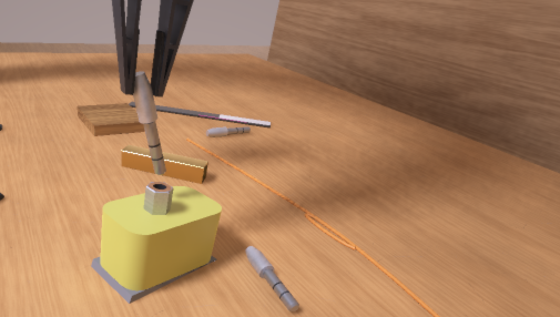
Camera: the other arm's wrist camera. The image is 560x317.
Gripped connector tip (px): (160, 172)
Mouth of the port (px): (159, 186)
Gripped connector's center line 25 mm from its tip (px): (150, 129)
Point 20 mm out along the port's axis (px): (164, 149)
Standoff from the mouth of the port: 2.4 mm
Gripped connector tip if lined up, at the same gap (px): (160, 182)
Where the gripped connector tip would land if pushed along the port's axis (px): (160, 177)
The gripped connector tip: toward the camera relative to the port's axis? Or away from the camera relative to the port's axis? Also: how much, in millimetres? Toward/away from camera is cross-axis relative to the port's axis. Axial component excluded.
12.6 mm away
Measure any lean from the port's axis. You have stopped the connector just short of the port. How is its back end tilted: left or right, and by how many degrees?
Left, 18°
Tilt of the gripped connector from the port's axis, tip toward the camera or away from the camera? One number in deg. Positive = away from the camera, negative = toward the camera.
7
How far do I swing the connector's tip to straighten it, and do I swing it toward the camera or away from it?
7°, toward the camera
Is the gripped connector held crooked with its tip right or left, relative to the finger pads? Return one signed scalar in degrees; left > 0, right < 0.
-21
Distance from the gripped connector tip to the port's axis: 12.6 mm
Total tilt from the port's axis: 19°
